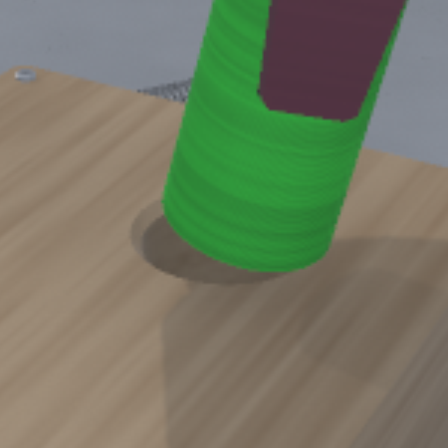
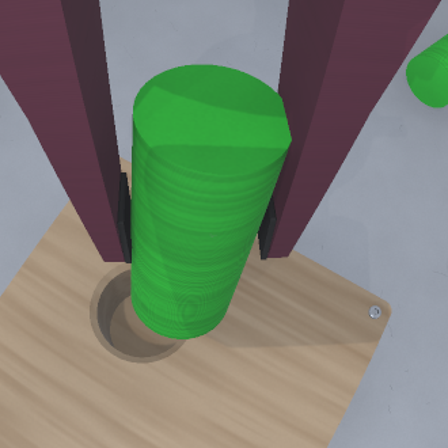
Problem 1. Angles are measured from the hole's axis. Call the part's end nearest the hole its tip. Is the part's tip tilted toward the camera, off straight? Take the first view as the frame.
No.
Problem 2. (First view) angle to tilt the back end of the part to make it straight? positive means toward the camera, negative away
-5°
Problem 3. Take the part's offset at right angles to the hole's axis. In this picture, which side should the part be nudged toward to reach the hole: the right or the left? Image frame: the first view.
It should be nudged toward the left.
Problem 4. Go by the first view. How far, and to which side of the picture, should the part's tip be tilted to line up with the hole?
13° to the right
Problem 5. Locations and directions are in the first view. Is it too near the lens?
Yes
